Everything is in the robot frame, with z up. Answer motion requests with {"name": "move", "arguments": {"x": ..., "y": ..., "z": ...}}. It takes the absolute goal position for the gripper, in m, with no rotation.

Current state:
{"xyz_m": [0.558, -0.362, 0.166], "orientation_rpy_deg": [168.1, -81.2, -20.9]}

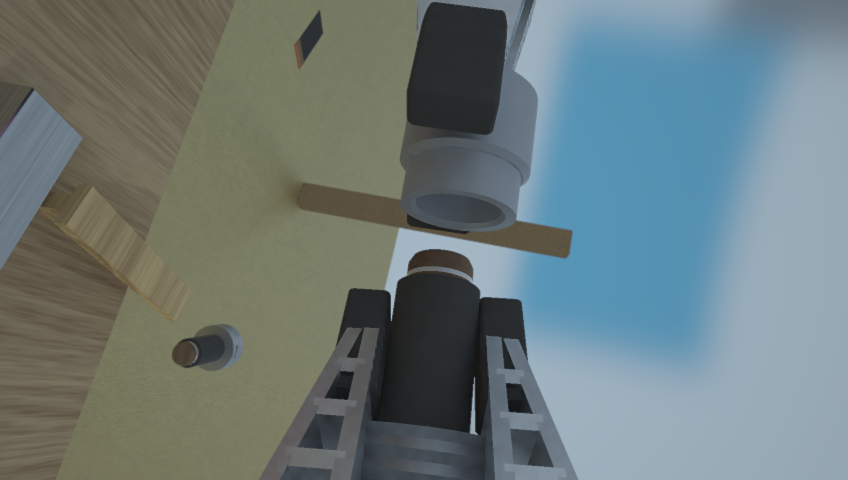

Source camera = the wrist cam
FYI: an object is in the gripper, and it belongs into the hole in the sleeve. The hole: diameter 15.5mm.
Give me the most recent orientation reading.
[168.1, -81.2, -20.9]
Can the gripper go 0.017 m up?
{"name": "move", "arguments": {"x": 0.558, "y": -0.362, "z": 0.183}}
